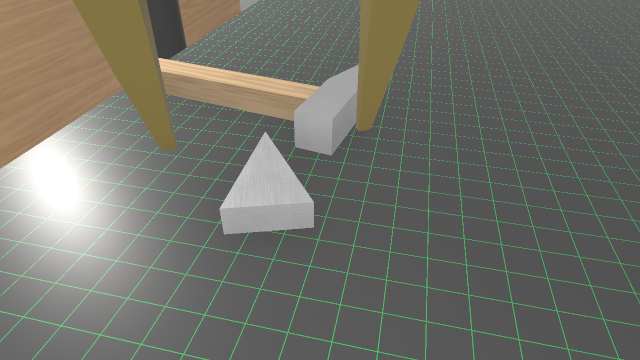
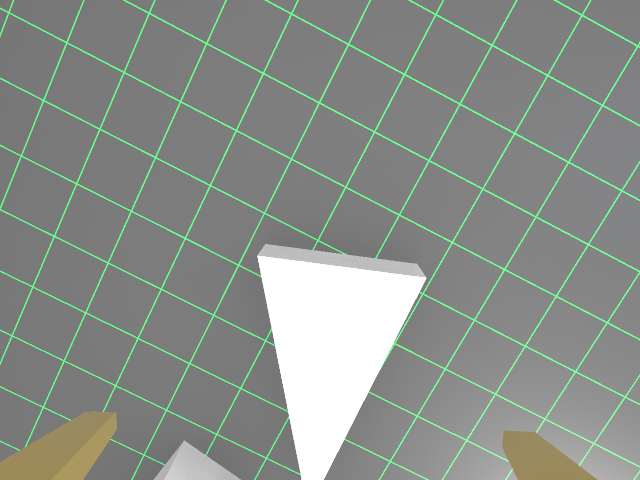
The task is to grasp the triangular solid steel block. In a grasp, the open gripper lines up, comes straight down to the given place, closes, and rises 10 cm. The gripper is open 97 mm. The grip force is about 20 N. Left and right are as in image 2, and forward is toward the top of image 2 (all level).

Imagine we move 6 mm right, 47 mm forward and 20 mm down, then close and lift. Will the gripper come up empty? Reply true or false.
true

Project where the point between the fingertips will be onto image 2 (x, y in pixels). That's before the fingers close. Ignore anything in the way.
[334, 231]

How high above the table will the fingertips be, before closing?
12 mm

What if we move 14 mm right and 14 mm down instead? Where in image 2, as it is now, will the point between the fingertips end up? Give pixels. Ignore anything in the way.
[360, 403]
